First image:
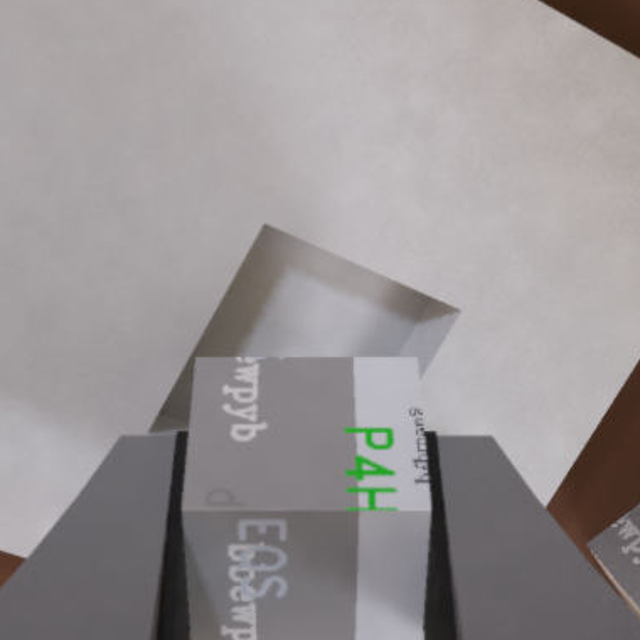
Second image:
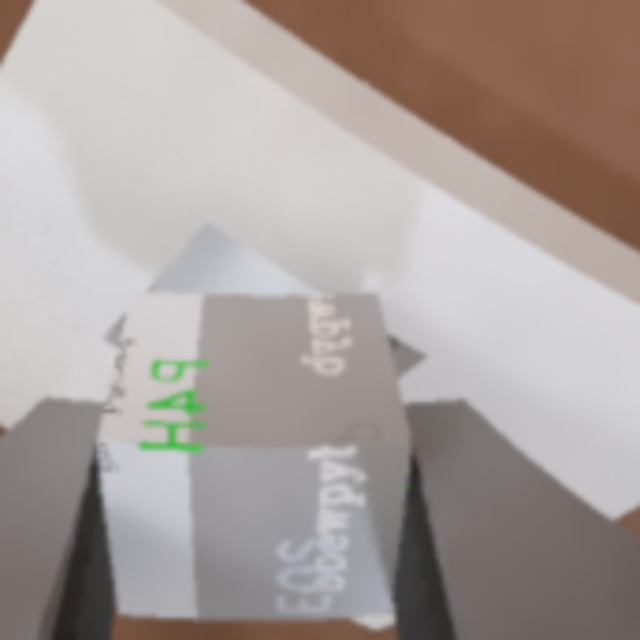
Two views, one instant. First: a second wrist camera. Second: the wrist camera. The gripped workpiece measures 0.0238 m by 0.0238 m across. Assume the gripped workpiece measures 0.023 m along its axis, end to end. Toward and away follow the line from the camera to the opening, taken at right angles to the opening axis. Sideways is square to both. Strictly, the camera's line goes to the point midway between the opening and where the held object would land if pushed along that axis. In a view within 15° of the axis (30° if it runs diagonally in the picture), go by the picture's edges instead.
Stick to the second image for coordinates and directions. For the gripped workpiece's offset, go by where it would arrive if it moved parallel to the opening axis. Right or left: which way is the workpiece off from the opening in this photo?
It's off to the right.

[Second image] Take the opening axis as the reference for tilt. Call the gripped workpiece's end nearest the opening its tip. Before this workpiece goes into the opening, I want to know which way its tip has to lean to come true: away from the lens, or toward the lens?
Toward the lens

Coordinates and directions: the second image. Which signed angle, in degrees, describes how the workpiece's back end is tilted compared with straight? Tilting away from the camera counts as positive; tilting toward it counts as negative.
-16°

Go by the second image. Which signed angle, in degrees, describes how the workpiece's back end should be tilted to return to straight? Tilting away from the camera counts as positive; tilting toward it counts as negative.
+16°

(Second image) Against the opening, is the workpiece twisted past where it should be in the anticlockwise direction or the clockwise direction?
anticlockwise

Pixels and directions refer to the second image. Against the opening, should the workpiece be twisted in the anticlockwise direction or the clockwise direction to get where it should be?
clockwise

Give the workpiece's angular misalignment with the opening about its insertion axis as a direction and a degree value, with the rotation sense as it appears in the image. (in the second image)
anticlockwise 32 deg

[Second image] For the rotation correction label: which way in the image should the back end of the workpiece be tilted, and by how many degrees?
Left, 14°

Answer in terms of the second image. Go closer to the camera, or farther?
Farther.
